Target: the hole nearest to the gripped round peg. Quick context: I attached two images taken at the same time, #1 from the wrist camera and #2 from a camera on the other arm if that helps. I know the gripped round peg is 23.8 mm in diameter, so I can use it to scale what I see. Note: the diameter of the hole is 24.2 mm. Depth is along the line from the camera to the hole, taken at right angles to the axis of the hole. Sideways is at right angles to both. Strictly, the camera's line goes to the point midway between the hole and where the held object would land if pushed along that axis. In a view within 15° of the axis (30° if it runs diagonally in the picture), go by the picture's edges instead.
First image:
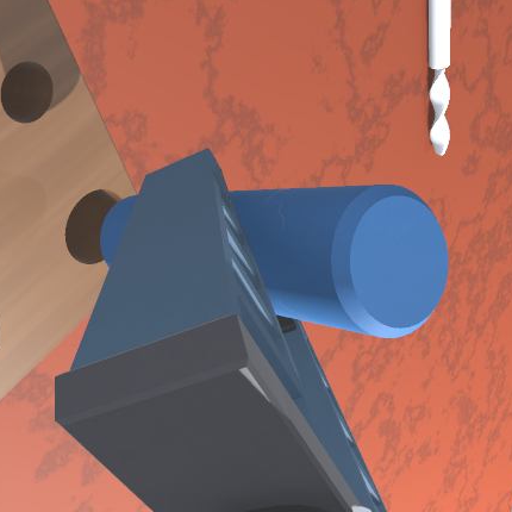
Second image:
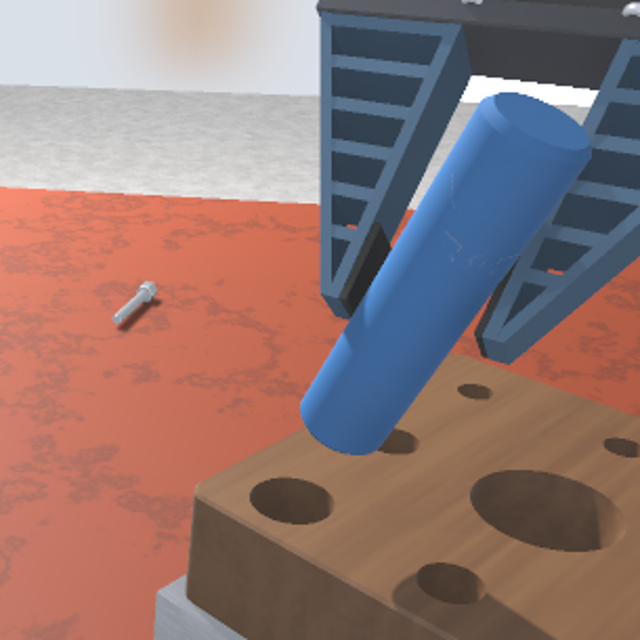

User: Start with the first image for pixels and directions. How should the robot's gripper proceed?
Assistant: Swing the gripped round peg's tail end 9° toward the bottom of the picture and 19° further from the camera, pivoting on its tip. Move the gripped round peg 0.0018 m toward the bottom of the picture and 0.0089 m further from the camera. Then slide it straight in.
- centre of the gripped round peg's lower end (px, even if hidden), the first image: [137, 238]
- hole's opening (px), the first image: [97, 227]
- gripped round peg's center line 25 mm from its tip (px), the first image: [188, 243]
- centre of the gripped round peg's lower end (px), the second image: [338, 426]
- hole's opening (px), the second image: [292, 500]
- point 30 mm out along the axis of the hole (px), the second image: [307, 406]
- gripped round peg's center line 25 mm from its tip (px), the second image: [386, 354]
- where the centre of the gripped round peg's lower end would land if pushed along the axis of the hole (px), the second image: [322, 508]
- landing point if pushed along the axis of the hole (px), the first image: [79, 212]
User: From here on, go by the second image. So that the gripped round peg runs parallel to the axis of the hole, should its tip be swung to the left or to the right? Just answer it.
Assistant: right
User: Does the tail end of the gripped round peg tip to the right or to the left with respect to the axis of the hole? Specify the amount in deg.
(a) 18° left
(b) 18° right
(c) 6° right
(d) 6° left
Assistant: b
